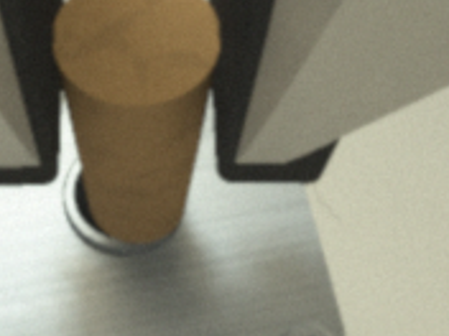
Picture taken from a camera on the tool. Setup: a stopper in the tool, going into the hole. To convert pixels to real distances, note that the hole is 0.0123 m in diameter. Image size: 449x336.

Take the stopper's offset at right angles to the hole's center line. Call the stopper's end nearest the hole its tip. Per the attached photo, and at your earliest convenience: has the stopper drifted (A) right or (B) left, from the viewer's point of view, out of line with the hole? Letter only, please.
A

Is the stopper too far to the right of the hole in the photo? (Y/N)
Y

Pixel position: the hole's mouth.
(124, 191)

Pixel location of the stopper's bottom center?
(138, 198)

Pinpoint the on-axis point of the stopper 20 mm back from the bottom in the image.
(137, 110)

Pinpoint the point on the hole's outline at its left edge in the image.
(72, 193)

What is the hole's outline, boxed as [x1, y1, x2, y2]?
[72, 145, 175, 239]

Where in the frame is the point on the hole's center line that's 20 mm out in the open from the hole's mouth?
(120, 110)

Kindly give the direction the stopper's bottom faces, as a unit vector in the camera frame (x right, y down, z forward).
[-0.02, 0.27, 0.96]

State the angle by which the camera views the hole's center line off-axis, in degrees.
23

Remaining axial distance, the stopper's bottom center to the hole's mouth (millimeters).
5.9 mm

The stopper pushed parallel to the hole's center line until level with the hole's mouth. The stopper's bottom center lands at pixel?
(138, 217)

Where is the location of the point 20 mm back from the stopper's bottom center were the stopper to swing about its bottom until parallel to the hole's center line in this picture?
(137, 110)
